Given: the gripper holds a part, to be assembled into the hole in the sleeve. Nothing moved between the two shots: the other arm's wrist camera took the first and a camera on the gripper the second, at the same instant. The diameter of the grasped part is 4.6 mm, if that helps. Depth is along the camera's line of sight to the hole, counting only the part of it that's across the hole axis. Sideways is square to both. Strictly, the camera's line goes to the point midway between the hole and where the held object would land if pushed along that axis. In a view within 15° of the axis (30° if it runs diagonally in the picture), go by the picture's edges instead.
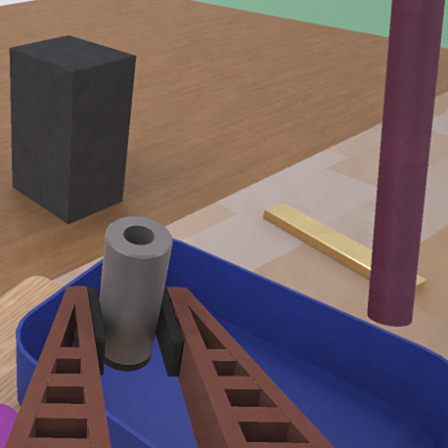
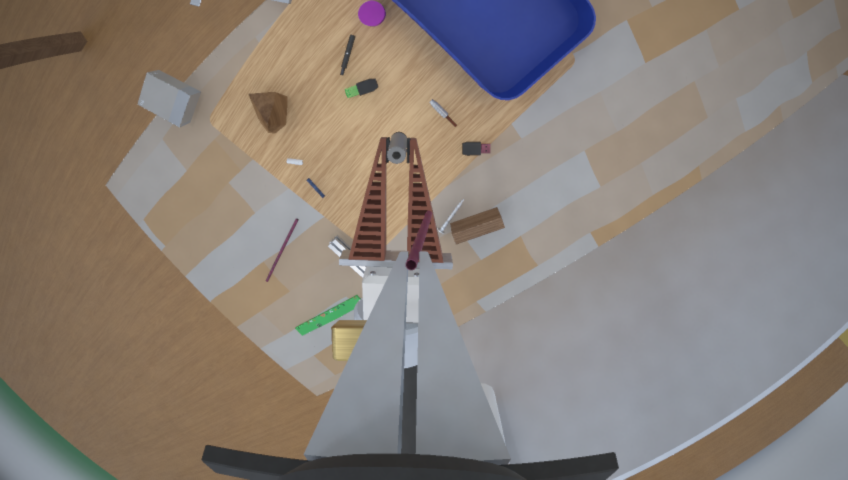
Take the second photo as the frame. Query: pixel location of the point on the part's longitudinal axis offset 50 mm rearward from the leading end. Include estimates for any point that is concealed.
(423, 228)
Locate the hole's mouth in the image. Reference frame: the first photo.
(139, 235)
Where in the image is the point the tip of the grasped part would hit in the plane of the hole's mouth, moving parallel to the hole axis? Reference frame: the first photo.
(346, 397)
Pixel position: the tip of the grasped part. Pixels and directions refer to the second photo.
(428, 213)
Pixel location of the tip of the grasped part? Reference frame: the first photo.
(389, 317)
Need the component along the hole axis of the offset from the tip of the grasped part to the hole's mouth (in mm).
16.1 mm
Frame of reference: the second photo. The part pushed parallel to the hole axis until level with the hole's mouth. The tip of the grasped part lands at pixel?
(428, 202)
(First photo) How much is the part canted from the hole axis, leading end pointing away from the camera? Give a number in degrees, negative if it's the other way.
-16
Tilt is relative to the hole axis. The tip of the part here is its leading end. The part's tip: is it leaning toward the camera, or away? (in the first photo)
toward
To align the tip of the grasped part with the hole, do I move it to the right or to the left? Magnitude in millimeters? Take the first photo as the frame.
left, 36.5 mm
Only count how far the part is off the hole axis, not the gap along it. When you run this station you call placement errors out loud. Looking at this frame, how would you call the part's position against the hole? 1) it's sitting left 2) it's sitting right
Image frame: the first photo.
2
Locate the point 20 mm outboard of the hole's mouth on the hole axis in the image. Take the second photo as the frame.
(394, 166)
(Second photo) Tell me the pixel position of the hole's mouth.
(396, 155)
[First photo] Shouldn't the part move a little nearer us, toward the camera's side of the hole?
No
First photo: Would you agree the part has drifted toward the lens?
Yes
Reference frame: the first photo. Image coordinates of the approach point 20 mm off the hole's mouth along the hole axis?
(151, 145)
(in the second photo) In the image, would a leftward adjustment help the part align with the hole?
Yes
